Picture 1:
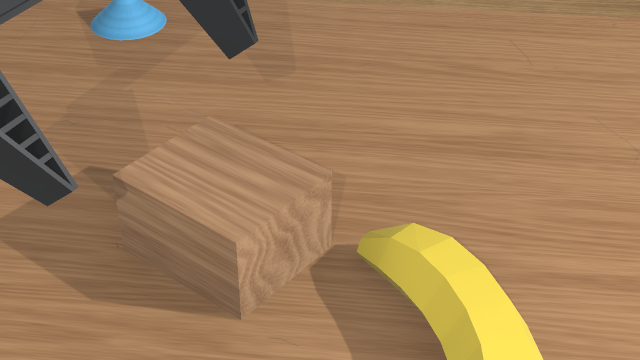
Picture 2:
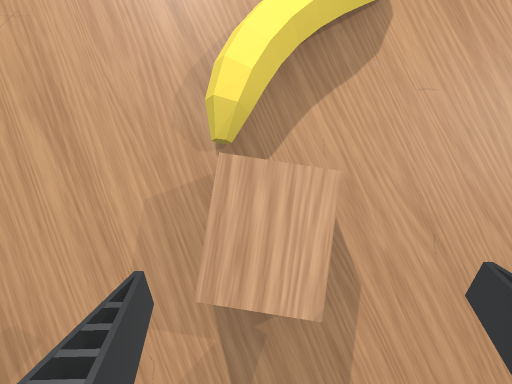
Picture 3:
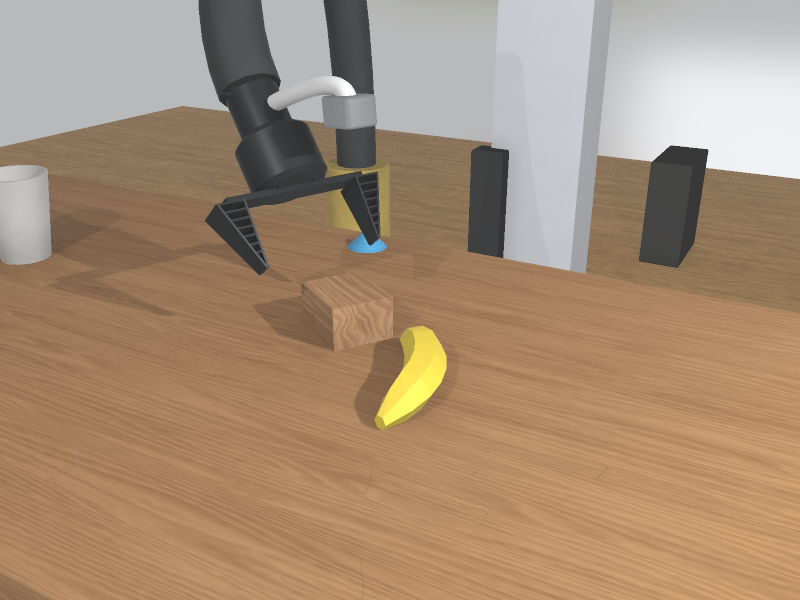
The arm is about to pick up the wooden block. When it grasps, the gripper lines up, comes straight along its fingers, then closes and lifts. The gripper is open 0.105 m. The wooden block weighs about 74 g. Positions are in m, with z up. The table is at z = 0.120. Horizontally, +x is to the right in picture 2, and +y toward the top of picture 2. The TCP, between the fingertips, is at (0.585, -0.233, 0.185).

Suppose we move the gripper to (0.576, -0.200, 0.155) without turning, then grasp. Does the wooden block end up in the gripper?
Yes.

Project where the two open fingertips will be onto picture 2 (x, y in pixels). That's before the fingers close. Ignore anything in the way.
(156, 193) and (400, 186)

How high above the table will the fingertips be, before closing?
0.035 m

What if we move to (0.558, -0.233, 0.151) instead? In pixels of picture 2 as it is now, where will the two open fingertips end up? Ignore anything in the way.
(114, 272) and (357, 265)

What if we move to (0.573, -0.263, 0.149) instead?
(148, 342) and (393, 335)

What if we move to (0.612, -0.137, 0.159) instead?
(239, 50) and (477, 44)

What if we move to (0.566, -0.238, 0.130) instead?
(149, 275) and (360, 270)
